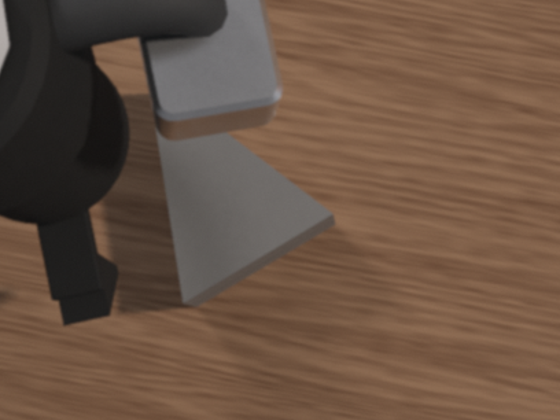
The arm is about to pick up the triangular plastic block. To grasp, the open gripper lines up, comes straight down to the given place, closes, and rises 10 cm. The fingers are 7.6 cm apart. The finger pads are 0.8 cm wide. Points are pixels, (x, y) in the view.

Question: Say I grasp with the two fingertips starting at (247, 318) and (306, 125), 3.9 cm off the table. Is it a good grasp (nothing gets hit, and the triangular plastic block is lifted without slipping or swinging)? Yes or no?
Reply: No
